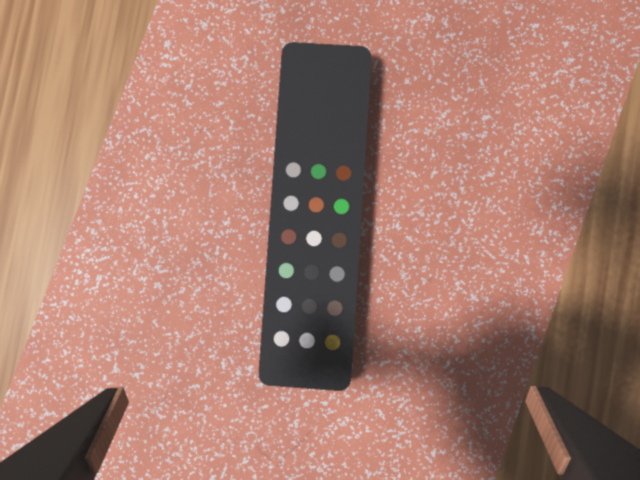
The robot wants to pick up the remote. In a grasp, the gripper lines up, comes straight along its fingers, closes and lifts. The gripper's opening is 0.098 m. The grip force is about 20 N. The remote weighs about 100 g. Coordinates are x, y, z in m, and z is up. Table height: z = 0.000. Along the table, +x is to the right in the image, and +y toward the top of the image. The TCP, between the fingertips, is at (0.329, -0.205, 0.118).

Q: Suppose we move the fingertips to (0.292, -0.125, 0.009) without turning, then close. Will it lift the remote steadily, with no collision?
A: No.

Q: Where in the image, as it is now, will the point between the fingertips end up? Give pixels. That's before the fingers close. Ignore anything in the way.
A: (252, 164)

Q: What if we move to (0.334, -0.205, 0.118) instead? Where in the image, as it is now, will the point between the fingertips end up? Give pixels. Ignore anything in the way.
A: (344, 394)

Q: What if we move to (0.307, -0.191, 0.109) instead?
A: (243, 332)

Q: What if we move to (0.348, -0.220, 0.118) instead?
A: (401, 460)

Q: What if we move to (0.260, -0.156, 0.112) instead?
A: (67, 198)
